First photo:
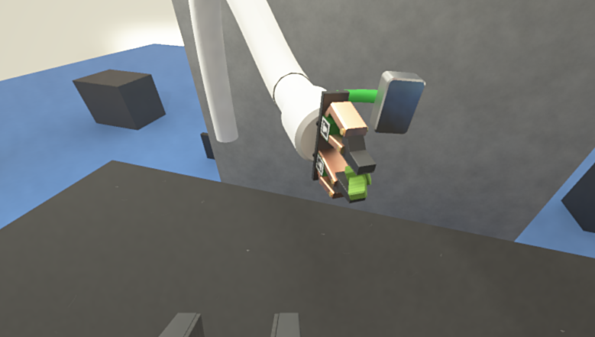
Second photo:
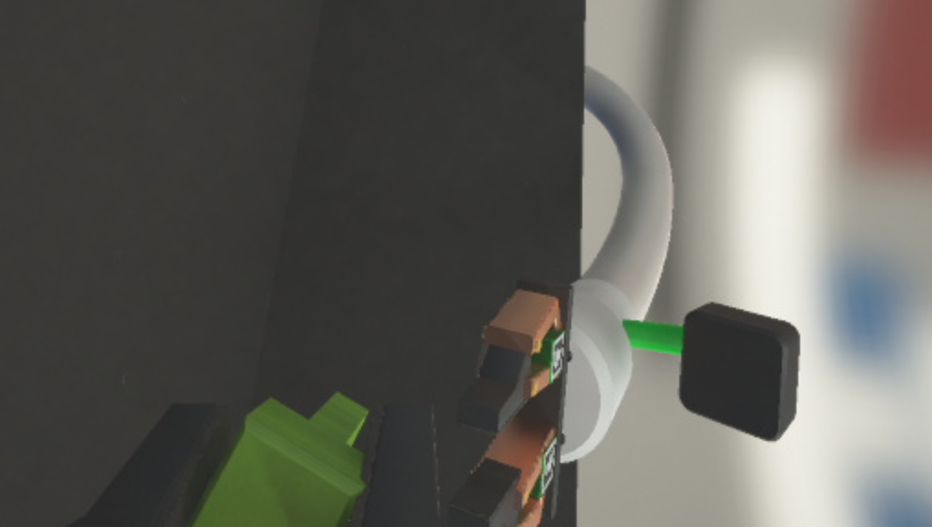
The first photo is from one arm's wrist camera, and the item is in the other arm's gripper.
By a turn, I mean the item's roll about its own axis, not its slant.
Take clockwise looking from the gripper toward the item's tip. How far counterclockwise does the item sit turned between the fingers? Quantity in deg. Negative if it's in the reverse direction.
-27
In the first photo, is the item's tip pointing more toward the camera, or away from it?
toward
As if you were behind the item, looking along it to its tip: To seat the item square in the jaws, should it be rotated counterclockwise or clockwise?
counterclockwise
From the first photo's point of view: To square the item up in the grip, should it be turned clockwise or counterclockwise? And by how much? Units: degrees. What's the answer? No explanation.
clockwise, 27°
